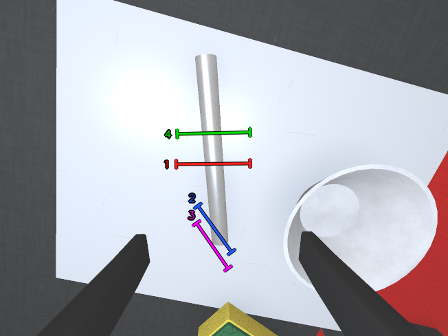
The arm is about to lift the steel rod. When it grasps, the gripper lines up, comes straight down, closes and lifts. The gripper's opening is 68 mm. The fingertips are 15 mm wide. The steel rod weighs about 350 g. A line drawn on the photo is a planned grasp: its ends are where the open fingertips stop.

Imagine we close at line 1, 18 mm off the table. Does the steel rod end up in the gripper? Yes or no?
No
